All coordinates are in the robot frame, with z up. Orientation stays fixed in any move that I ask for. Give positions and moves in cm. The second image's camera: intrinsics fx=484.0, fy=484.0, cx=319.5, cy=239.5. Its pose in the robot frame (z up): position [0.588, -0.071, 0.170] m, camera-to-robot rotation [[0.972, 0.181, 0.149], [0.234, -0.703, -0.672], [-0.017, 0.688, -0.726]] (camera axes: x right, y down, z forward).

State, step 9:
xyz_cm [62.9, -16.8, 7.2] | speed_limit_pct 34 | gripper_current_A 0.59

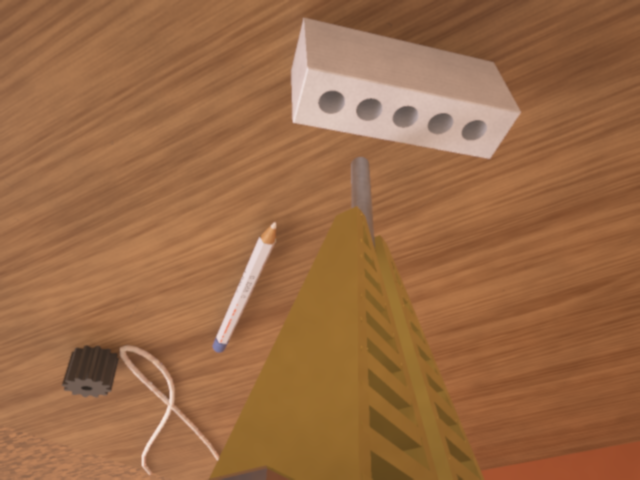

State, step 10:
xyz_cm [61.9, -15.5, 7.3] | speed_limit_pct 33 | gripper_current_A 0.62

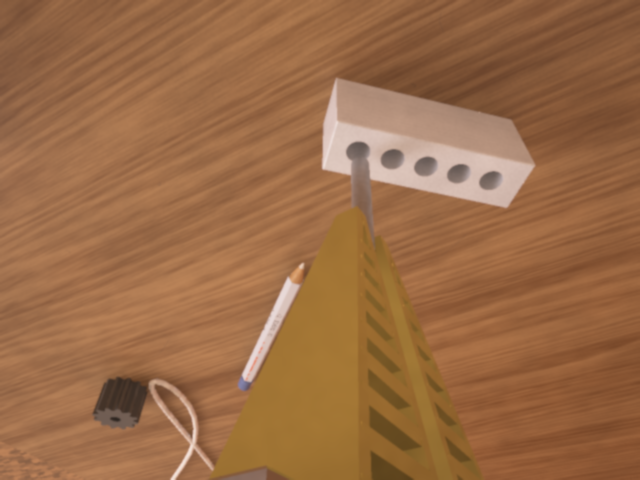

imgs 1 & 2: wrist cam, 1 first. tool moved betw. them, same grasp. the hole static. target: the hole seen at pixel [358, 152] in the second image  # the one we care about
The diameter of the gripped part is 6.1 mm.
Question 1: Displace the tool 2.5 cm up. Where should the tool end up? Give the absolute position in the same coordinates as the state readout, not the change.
[61.9, -15.5, 9.8]
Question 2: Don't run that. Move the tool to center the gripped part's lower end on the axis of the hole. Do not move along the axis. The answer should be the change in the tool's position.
[-0.1, 0.2, 0.0]
